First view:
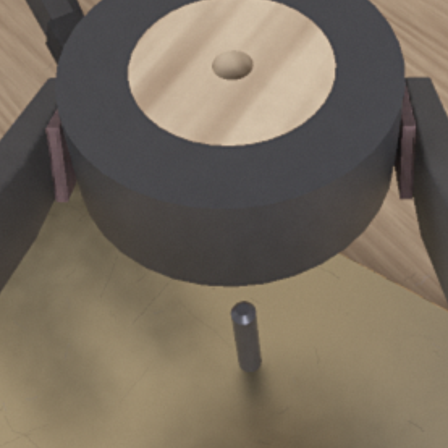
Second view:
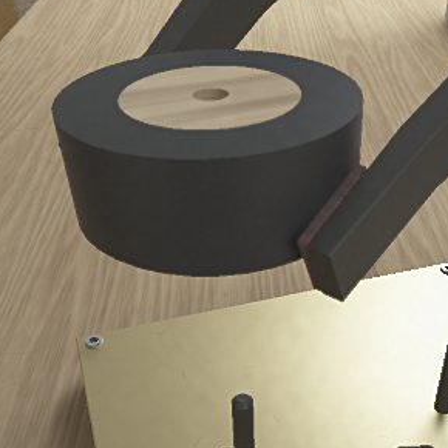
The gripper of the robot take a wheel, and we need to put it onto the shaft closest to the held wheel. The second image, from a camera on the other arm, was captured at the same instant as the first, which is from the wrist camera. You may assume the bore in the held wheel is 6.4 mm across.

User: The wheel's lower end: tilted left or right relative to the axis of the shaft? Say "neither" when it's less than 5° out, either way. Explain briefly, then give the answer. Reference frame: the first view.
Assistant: Lower end at x=238, y=150
20 mm back along its center line: x=233, y=70
If it were straight, that would be at x=229, y=71
The difference has a component of 4.1 px right
At about 6.44 px/mm, that's 4.1 / 6.44 = 0.6 mm
Its upper end leans asin(0.6 / 20) = 2° that way, so its lower end points left
Answer: neither
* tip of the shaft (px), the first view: x=243, y=309
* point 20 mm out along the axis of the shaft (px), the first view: x=236, y=260
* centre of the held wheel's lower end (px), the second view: x=220, y=201
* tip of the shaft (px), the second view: x=242, y=397
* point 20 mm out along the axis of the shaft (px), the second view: x=239, y=336
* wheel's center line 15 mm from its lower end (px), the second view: x=213, y=128
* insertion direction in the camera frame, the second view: [-0.04, 0.78, 0.63]
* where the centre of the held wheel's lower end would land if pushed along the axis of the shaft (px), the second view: x=230, y=395
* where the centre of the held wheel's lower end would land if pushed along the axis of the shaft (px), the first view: x=255, y=304
